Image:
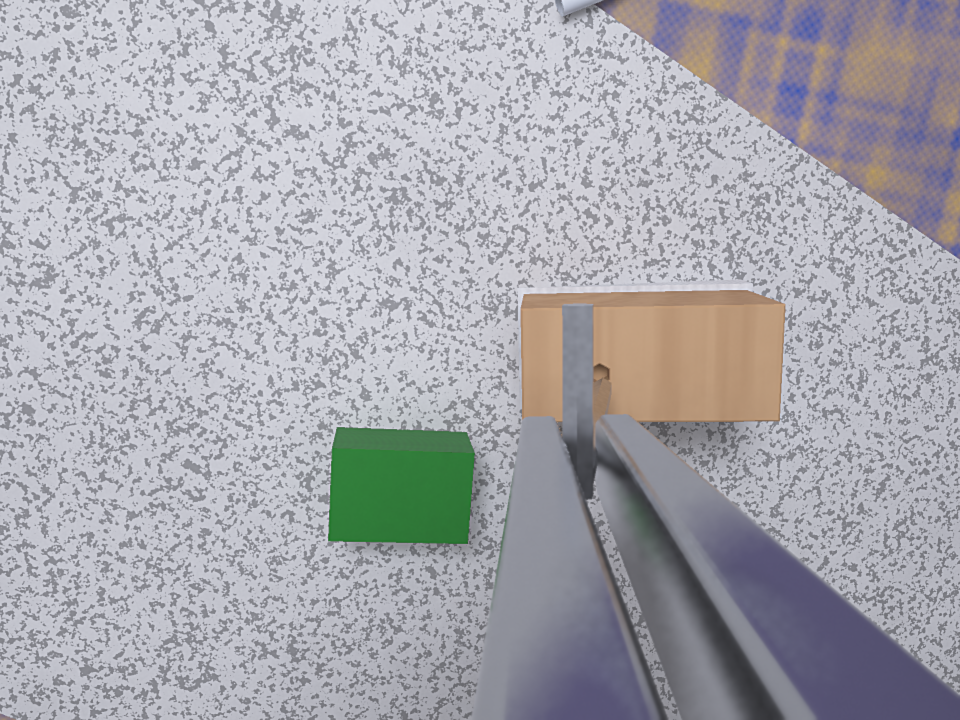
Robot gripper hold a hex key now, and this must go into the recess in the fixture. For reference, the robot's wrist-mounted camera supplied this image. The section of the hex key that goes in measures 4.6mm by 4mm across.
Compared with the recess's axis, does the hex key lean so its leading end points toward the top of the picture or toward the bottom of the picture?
down

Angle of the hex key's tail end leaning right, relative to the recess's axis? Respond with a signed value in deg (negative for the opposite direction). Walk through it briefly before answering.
Leading end at (602, 387)
50 mm back along its center line: (587, 444)
If it were straight, that would be at (628, 458)
The difference has a component of 40.6 px left
At about 6.29 px/mm, that's 40.6 / 6.29 = 6.5 mm
Its tail end leans asin(6.5 / 50) = 7° that way, so its leading end points right
Final answer: -7

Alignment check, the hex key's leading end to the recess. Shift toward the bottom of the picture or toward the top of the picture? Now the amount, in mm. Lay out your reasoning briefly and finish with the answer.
Leading end at (602, 387), recess at (599, 374)
Gap along the axis ≈ 9.9 mm
Pushed straight in, it lands at (599, 378)
Its miss has a component of 3.1 px toward the bottom of the picture
Scale that way ≈ 4.09 px/mm
Offset = 3.1 / 4.09 = 0.8 mm
Final answer: up, 0.8 mm
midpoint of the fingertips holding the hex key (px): (575, 453)
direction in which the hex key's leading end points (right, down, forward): [0.22, -0.14, 0.97]
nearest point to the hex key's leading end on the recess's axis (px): (602, 384)
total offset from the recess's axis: 0.8 mm
